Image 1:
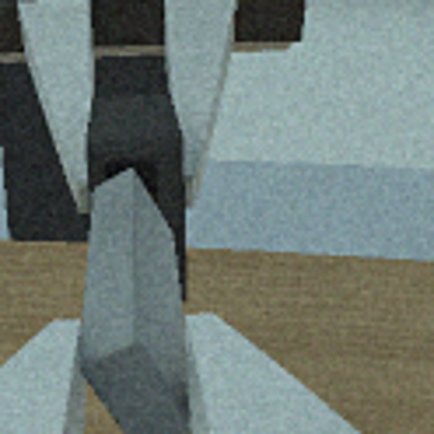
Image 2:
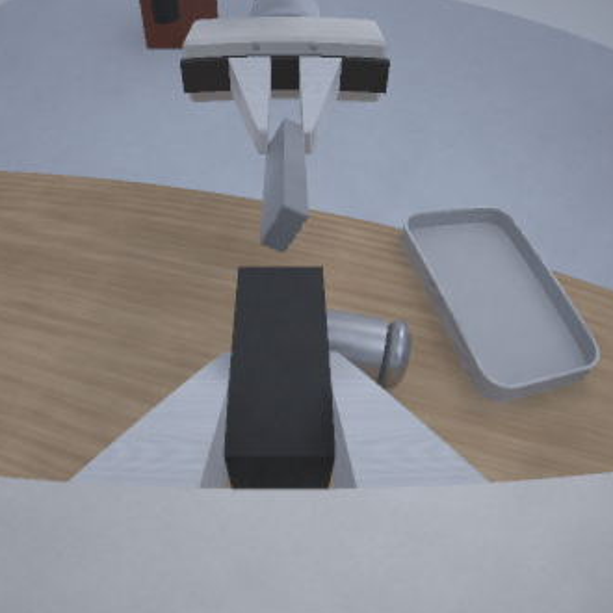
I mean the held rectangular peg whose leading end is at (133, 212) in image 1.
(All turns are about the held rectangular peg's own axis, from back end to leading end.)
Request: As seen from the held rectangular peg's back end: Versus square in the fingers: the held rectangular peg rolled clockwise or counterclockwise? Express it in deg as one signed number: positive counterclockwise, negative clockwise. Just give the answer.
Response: 27.6
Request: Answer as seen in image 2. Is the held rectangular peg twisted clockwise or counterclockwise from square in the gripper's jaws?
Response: Clockwise
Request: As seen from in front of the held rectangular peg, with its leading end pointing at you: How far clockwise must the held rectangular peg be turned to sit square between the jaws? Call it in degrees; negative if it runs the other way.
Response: -27.6
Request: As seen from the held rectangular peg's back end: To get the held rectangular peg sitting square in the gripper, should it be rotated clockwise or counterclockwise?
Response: Clockwise
